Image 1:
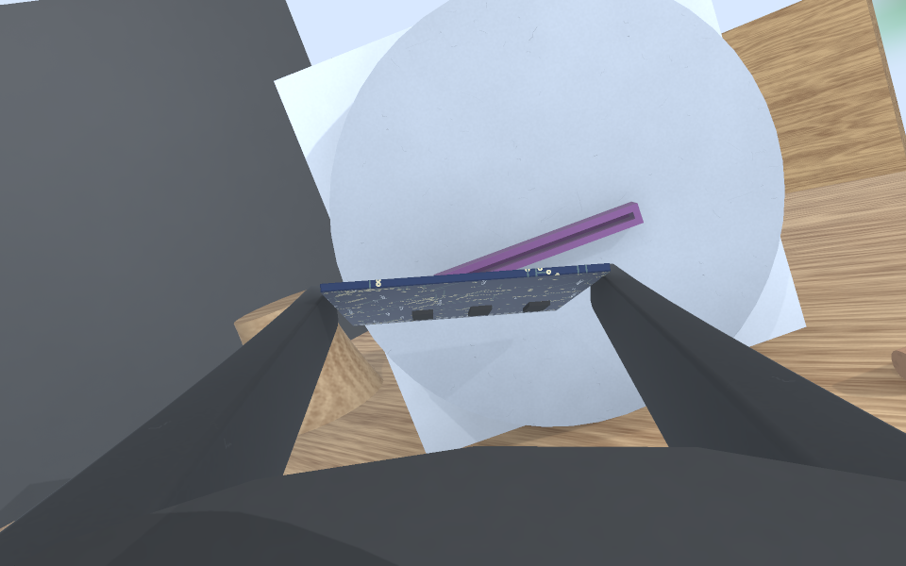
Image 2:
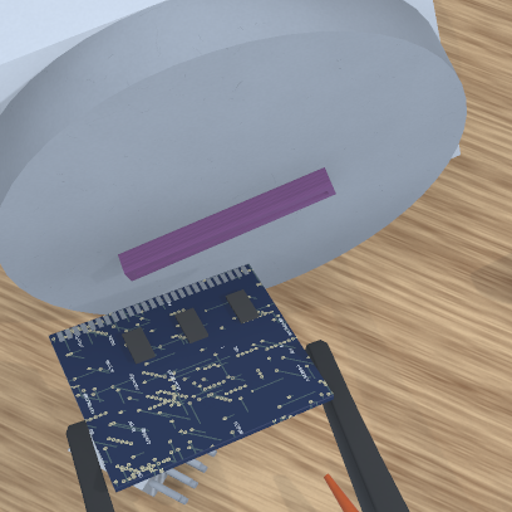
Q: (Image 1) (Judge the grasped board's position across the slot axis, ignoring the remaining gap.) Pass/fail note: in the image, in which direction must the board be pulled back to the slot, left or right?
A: Right
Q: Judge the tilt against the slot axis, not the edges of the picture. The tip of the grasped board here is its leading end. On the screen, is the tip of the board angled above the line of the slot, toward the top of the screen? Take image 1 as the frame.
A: No
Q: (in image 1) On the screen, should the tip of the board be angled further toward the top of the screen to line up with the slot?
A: Yes
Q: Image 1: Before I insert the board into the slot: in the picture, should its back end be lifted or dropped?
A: Dropped
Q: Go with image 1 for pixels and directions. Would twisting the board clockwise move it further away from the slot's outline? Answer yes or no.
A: Yes
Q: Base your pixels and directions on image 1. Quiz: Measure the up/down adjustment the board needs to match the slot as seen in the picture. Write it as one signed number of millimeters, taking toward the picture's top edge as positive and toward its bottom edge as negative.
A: +16.8 mm
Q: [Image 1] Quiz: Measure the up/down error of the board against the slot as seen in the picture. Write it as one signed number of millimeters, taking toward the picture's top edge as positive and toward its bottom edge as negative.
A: -16.8 mm
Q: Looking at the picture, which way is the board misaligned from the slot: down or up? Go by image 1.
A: Down
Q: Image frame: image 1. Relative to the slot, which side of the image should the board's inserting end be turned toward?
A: Right
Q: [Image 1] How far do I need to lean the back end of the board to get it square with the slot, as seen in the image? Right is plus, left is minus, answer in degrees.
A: -3°
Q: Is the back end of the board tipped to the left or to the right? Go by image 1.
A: right
